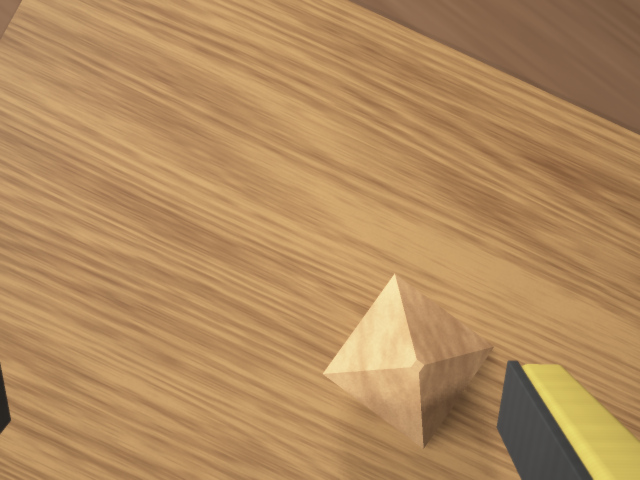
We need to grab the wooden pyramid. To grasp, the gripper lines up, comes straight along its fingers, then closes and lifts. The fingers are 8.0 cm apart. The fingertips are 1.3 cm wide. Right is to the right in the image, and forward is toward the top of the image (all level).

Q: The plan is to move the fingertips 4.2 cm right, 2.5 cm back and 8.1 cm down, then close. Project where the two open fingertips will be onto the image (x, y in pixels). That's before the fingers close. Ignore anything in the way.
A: [284, 425] and [546, 429]

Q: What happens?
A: The fingers miss it, and close on air.

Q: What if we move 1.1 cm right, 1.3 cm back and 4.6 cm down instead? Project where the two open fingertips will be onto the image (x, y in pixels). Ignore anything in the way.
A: [151, 407] and [480, 413]

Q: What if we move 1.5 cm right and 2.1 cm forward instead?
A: [105, 254] and [586, 264]

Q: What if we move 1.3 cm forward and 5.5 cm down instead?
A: [121, 300] and [427, 306]

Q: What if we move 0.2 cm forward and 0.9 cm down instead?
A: [32, 367] and [484, 375]

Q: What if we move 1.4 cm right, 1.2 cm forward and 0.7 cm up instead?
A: [81, 314] and [604, 324]
